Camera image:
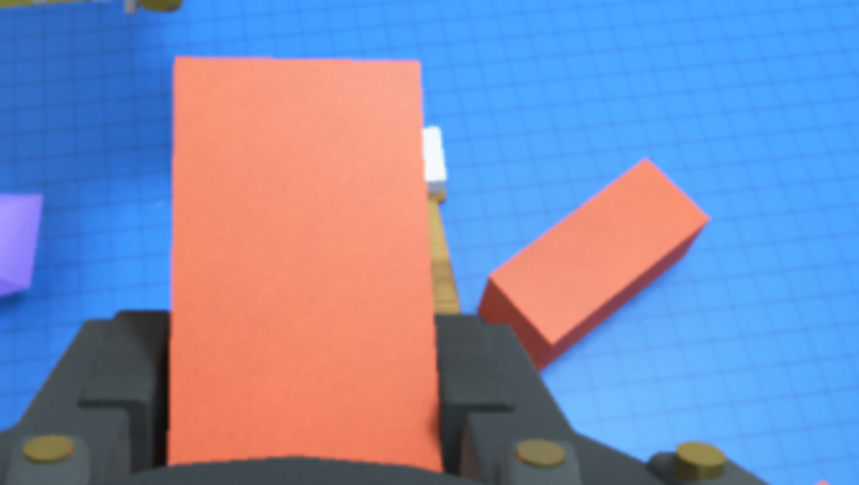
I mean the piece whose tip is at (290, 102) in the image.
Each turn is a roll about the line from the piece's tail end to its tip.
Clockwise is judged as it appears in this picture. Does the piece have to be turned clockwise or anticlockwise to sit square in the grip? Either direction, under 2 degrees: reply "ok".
Anticlockwise
